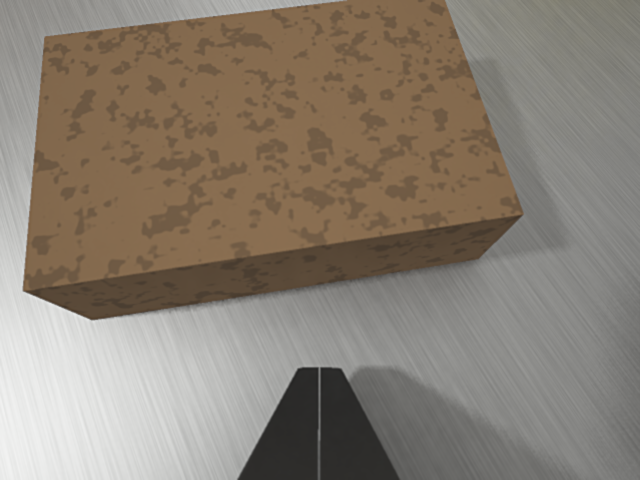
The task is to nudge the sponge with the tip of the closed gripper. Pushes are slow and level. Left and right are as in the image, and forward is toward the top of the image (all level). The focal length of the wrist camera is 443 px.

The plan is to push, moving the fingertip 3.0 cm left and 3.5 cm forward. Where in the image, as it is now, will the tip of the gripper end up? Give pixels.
(185, 218)

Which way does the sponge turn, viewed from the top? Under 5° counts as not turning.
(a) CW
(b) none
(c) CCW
a
